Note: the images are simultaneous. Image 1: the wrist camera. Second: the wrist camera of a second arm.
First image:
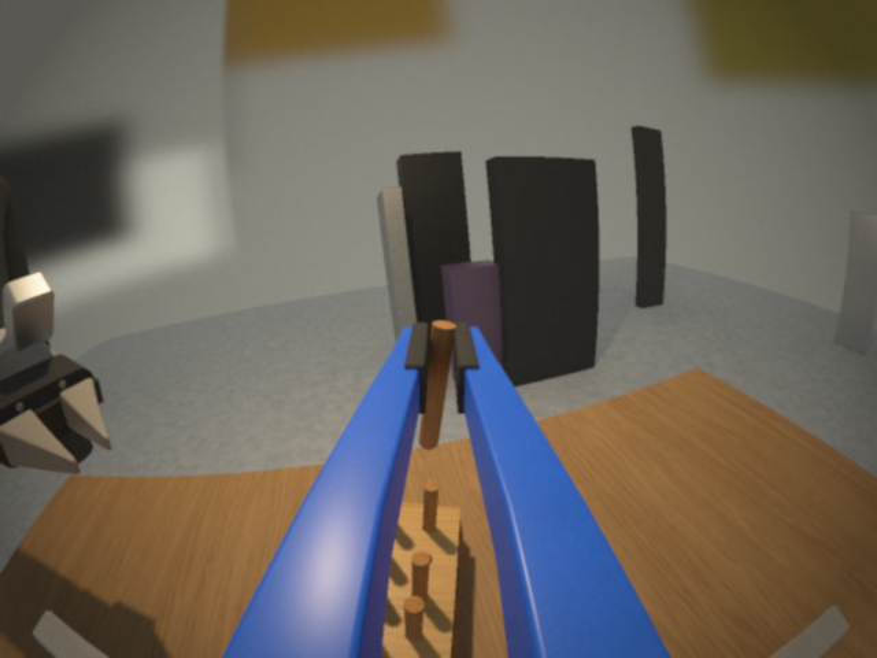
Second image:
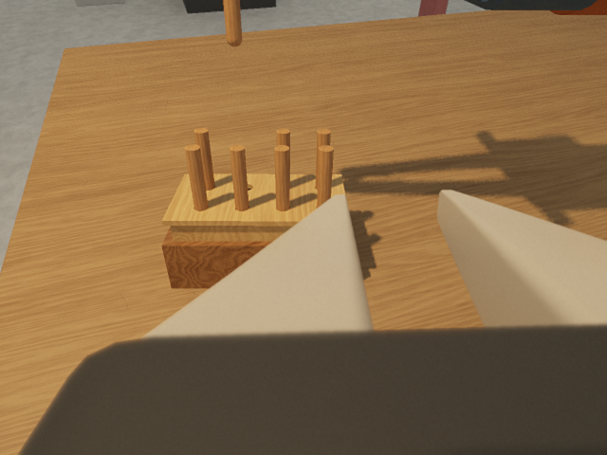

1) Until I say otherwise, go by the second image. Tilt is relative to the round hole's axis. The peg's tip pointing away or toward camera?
toward
